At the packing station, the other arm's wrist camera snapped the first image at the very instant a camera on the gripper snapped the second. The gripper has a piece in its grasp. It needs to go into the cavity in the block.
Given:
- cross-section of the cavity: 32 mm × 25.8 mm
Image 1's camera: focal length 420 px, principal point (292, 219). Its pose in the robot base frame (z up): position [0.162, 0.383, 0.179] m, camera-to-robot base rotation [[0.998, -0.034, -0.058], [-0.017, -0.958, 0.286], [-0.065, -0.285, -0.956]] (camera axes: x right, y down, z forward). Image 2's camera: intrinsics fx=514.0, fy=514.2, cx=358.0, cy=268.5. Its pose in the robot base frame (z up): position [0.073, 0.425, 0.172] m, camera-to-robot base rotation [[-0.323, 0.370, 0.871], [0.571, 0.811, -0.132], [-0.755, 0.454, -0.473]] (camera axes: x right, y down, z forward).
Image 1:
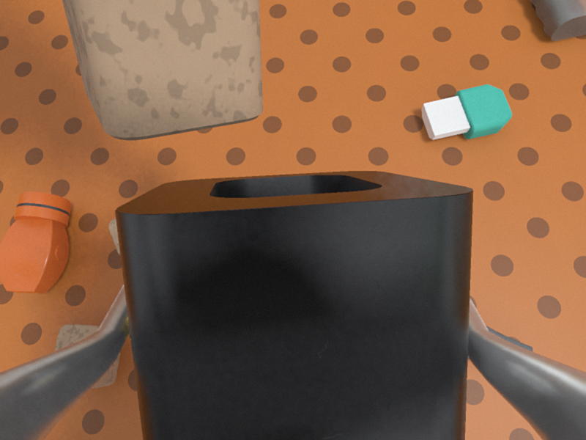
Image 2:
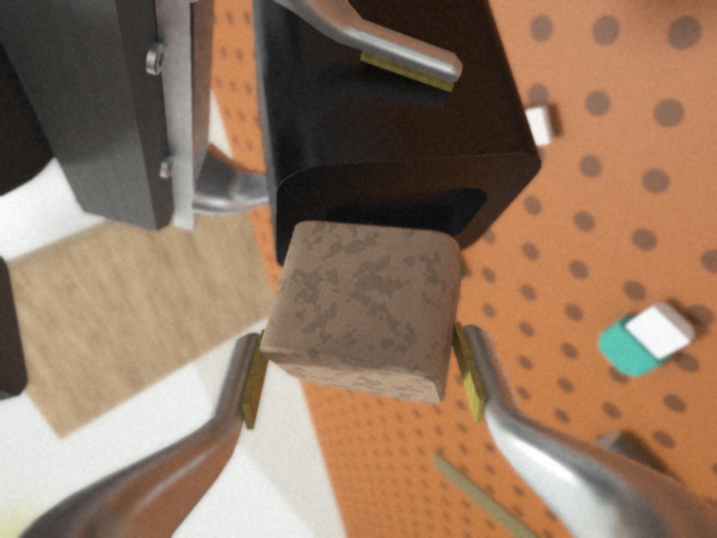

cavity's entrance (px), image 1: (289, 183)
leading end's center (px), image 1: (169, 103)
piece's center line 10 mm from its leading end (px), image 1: (157, 22)
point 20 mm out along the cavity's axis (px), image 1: (283, 60)
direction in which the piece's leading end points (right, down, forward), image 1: [0.00, 0.85, 0.53]
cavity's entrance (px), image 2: (401, 222)
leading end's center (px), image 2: (381, 253)
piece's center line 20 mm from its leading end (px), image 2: (354, 376)
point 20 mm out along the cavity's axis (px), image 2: (421, 317)
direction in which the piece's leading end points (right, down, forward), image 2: [0.21, -0.90, 0.39]
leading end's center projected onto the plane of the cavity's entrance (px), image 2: (367, 182)
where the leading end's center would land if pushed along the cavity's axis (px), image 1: (178, 197)
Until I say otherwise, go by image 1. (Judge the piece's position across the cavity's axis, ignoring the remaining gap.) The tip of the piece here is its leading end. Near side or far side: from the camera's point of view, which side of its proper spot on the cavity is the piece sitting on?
Near side
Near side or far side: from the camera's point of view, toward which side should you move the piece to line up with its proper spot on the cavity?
Far side
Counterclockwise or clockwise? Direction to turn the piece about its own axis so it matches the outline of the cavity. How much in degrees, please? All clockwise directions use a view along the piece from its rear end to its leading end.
clockwise, 21°
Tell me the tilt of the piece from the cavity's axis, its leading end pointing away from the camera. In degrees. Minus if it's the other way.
+22
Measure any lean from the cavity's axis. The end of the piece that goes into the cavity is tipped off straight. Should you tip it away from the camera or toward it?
toward
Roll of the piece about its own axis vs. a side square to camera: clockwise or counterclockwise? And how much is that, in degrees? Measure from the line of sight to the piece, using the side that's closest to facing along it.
counterclockwise, 12°
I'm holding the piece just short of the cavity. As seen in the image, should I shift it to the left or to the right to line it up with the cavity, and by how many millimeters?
To the right, 17.2 mm
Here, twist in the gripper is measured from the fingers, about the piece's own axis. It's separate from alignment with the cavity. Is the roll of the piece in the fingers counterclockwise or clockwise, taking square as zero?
counterclockwise
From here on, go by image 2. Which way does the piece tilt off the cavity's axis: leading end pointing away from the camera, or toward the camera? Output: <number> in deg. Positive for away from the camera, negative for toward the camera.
+7
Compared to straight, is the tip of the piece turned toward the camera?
No
